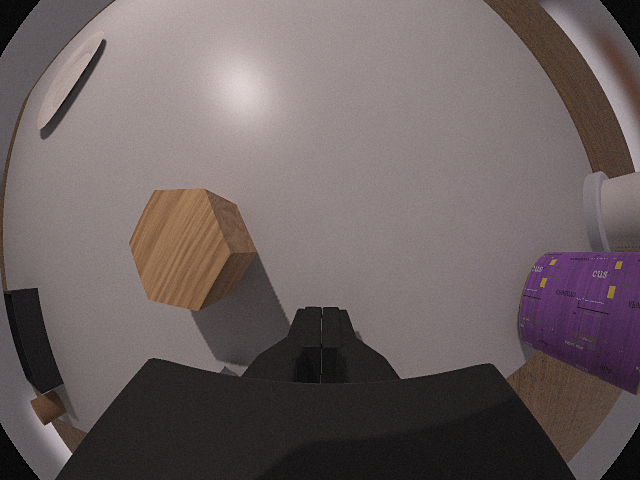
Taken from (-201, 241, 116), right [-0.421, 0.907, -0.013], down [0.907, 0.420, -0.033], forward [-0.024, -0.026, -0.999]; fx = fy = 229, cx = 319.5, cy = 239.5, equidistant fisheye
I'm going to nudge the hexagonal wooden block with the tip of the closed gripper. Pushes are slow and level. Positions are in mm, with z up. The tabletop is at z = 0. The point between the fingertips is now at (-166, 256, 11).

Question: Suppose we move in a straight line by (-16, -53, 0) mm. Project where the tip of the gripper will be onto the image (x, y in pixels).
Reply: (235, 249)

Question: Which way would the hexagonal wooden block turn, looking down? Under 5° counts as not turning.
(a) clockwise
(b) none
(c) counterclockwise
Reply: c

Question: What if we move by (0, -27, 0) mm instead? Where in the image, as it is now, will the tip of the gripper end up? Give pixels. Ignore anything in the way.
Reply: (269, 302)

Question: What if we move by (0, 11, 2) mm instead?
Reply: (342, 336)

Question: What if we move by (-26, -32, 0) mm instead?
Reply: (282, 248)
